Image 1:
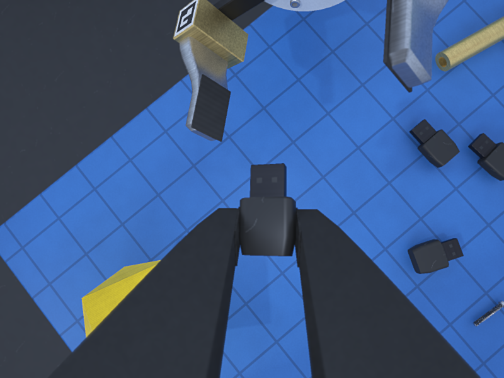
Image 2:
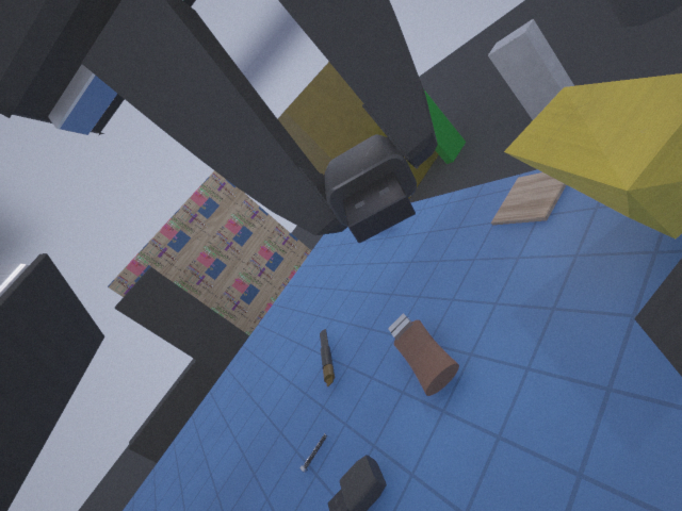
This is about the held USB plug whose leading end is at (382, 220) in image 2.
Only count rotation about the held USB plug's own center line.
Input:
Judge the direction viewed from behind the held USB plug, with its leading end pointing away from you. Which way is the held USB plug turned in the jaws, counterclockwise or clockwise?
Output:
counterclockwise
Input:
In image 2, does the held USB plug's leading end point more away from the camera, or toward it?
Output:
toward
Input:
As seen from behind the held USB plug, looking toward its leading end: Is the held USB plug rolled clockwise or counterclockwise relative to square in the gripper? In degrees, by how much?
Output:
counterclockwise, 14°
